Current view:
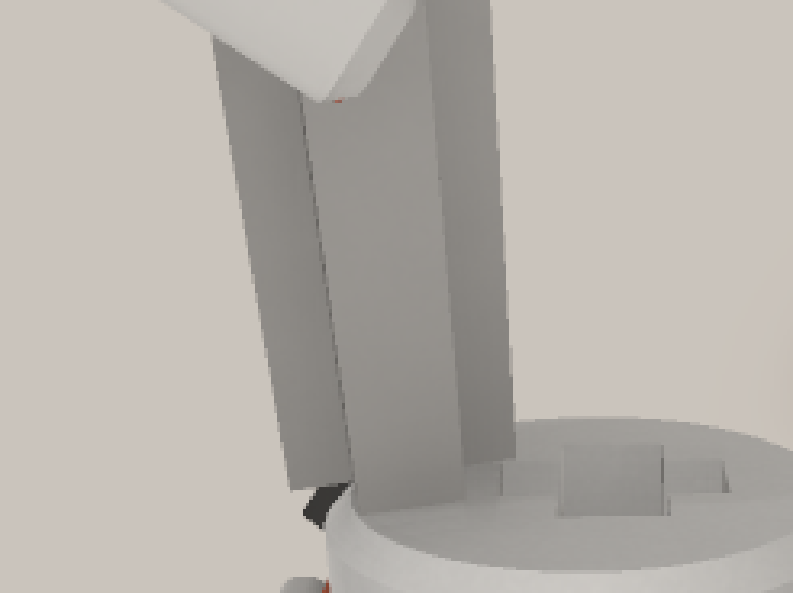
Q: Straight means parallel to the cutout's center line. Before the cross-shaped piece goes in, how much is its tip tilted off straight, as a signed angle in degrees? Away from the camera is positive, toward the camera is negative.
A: +14°
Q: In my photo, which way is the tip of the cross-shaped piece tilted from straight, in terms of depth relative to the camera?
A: Away from the camera
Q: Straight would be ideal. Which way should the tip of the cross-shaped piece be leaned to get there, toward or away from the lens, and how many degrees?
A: Toward the lens, 14°
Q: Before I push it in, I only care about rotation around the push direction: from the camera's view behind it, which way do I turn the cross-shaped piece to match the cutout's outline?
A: Clockwise
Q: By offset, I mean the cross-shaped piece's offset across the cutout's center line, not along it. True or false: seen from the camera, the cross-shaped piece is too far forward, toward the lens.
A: False
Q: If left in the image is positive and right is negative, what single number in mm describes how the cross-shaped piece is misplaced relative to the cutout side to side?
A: +18.3 mm
